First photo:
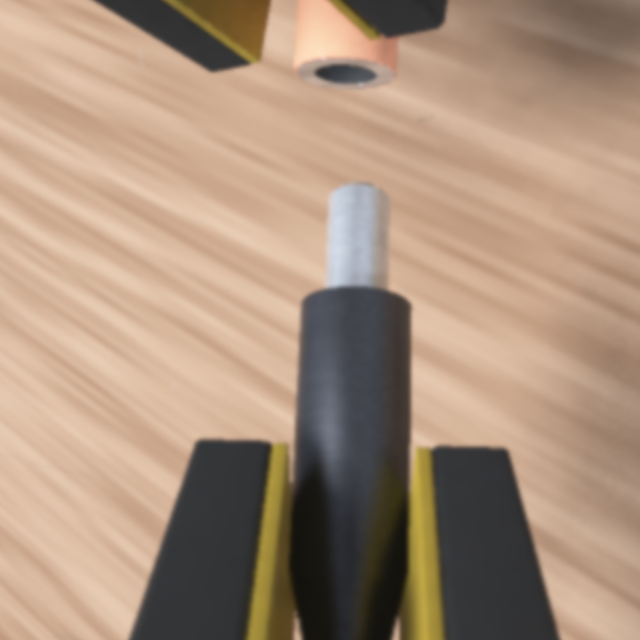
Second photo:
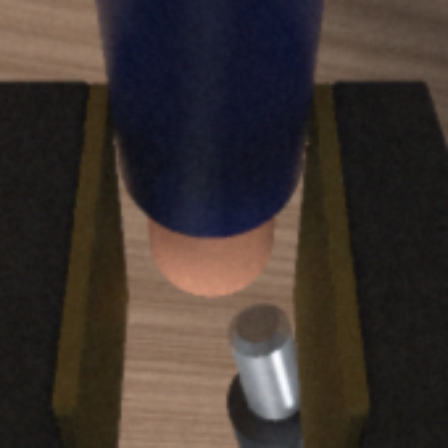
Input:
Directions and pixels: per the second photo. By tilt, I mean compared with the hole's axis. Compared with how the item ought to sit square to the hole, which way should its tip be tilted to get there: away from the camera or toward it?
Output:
Toward it
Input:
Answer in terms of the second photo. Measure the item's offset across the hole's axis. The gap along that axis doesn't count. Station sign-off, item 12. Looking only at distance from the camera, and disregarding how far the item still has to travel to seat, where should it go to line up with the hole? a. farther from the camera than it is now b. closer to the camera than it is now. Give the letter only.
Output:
a
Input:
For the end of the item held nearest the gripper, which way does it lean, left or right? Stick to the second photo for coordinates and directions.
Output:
right
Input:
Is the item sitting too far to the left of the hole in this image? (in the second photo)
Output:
No
